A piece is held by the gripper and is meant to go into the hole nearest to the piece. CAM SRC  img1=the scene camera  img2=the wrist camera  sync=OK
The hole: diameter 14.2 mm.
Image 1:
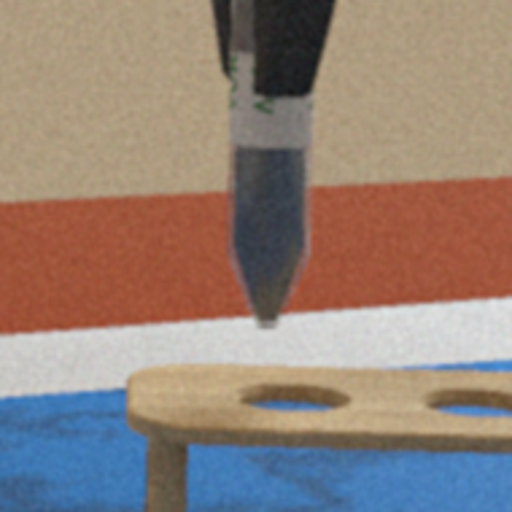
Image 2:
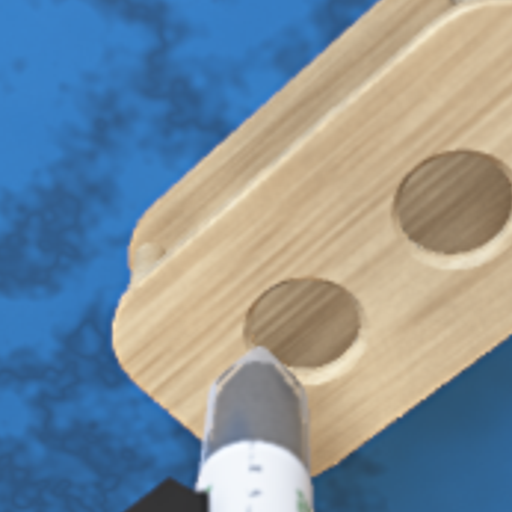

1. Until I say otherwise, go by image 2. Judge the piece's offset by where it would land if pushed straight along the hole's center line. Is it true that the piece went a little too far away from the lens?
No
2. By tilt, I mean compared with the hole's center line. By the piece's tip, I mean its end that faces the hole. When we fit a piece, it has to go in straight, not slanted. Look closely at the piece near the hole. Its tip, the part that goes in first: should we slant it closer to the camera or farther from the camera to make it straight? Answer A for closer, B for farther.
A
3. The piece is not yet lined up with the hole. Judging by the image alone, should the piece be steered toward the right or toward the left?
Toward the right
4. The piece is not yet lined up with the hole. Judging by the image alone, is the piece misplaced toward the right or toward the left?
Toward the left
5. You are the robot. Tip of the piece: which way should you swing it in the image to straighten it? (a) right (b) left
b
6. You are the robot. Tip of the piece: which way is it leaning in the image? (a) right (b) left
a
